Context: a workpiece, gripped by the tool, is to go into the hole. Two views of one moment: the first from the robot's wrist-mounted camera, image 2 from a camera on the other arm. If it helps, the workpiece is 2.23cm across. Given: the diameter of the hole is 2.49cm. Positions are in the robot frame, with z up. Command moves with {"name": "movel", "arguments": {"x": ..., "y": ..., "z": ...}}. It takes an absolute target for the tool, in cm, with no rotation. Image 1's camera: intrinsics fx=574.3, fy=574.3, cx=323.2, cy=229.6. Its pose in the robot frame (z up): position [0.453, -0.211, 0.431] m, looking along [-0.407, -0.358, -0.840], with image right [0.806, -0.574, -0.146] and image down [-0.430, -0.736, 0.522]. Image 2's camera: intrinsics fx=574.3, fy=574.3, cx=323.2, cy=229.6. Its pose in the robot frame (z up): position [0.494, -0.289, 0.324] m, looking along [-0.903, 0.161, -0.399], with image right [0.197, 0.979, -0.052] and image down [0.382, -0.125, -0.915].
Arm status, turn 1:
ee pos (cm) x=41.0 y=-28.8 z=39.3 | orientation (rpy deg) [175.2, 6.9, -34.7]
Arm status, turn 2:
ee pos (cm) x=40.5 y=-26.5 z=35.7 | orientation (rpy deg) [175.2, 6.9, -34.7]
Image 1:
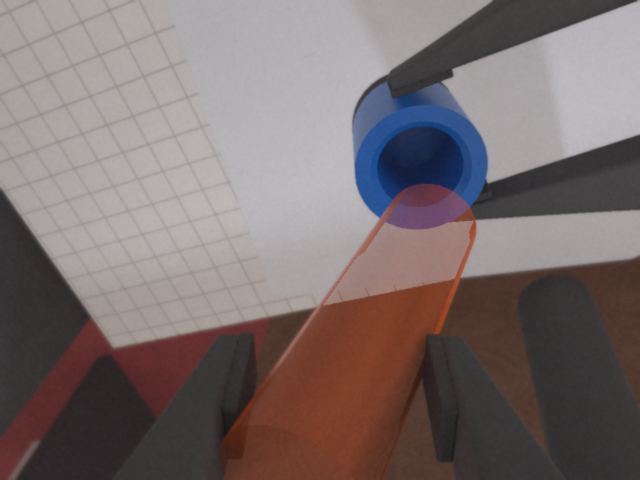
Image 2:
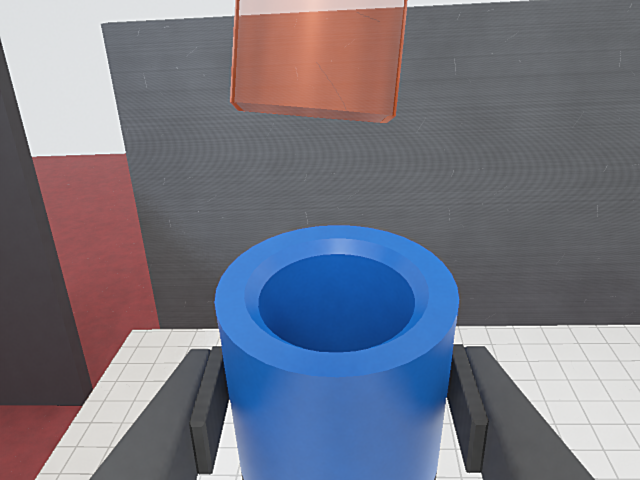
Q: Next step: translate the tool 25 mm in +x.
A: {"name": "movel", "arguments": {"x": 43.0, "y": -26.5, "z": 35.7}}
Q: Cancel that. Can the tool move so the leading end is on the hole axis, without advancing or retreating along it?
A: {"name": "movel", "arguments": {"x": 40.7, "y": -26.3, "z": 35.7}}
